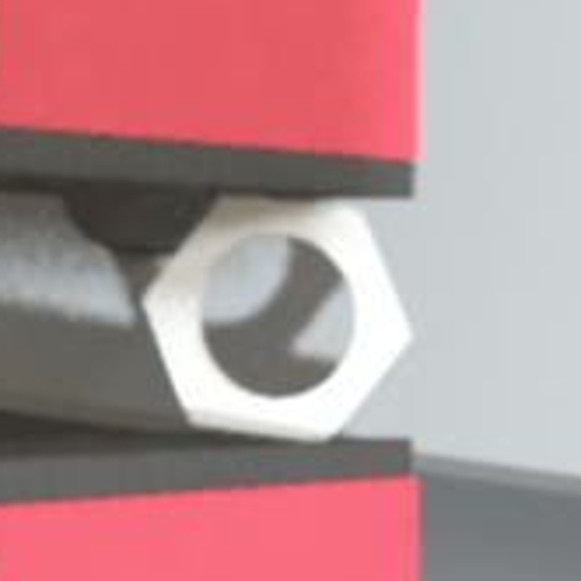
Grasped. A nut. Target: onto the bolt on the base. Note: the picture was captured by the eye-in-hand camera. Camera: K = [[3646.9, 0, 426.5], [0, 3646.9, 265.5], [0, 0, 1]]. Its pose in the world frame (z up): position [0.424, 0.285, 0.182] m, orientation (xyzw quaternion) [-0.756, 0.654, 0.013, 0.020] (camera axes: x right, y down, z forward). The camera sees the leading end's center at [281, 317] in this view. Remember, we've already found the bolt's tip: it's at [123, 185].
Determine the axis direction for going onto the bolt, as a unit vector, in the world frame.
[0.00, 0.00, -1.00]
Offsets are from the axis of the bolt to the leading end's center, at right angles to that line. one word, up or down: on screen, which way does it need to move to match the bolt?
up
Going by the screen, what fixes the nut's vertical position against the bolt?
Bring it higher
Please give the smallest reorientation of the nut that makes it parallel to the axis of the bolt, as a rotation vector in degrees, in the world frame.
[-2, 0, 0]
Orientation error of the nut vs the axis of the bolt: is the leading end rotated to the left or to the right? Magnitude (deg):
2.2° left
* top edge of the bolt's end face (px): [123, 119]
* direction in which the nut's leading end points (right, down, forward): [0.01, 0.01, 1.00]
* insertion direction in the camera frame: [0.05, 0.01, 1.00]
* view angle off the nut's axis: 2.7°
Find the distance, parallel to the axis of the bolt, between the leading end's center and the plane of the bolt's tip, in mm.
Can't tell exactly when looking along the axis: about 0 to 13 mm. A side view would settle it.
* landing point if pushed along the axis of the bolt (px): [291, 317]
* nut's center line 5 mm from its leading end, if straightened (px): [270, 317]
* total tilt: 2.2°
